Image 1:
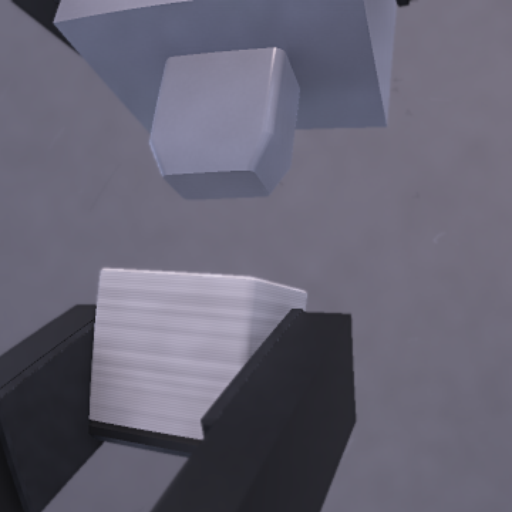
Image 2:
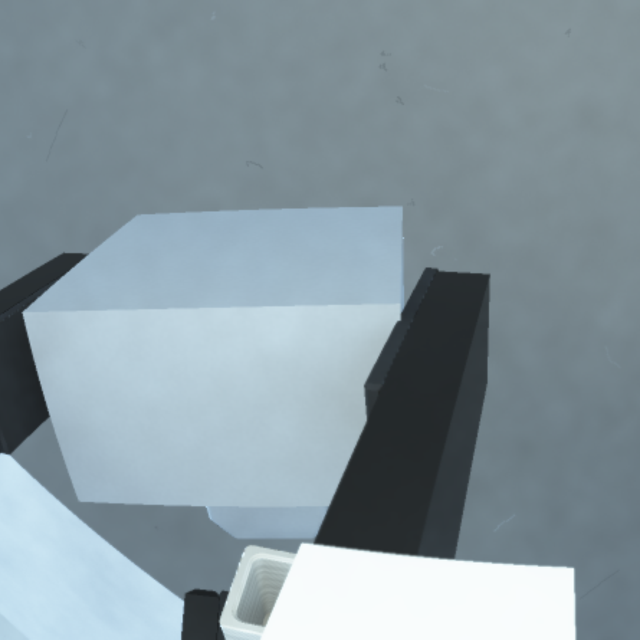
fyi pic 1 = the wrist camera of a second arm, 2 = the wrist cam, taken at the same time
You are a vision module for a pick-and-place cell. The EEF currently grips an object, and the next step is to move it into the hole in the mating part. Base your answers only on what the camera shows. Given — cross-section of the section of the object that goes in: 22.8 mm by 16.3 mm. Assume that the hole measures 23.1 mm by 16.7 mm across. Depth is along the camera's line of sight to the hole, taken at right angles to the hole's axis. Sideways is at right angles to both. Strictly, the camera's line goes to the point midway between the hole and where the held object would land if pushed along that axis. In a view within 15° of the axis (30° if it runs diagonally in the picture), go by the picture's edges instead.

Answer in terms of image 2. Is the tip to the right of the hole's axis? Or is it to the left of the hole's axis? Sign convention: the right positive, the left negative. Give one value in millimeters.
-1.6
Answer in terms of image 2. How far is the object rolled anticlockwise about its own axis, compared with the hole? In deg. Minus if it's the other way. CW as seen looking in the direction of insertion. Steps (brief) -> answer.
Across its tip, its midline runs from (236, 517) to (319, 517)
Matched to the hole, that would run from (238, 513) to (318, 522)
So it's rolled about 9° anticlockwise
=> 9
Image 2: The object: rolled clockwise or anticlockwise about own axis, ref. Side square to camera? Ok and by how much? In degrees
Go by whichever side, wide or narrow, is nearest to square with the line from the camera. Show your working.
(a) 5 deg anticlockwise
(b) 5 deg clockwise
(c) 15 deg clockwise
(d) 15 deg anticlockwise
Across its tip, its midline runs from (236, 517) to (319, 517)
Square to the camera, that would run from (235, 525) to (319, 510)
So it's rolled about 15° clockwise
=> c
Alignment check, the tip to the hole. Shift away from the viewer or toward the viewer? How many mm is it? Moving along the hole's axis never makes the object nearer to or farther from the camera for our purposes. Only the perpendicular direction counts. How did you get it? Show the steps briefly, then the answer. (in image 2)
Image 2: tip at (277, 517), hole at (297, 595)
Image 1: tip at (217, 186), hole at (205, 279)
Let g be the gap along the axis, d the offset away from image 2's camera, and s the offset to the right in image 2
s ≈ -1.6 mm
In image 2 it looks 15.3 mm out along the axis: 0.57 g + 0.82 d + 0.01 s = 15.3
In image 1 it looks 16.2 mm out along the axis: 1.0 g - 0.06 d + 0.01 s = 16.2
Solving: g = 16.6 mm, d = 7.1 mm
=> Toward, 7.1 mm
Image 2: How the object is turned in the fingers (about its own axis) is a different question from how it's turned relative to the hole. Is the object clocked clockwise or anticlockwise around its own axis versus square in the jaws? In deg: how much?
Anticlockwise, 12 deg
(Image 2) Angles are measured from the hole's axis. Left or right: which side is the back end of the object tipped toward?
Left
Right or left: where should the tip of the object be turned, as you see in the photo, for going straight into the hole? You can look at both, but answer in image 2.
left
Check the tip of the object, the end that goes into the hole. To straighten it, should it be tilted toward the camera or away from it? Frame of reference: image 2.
Away from it
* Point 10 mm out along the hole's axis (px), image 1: (213, 217)
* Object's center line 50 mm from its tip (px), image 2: (238, 273)
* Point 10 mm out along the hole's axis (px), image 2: (292, 566)
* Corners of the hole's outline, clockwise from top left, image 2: (254, 554), (358, 573), (345, 638), (233, 617)
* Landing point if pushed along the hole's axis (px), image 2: (285, 568)
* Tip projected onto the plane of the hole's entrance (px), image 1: (203, 282)
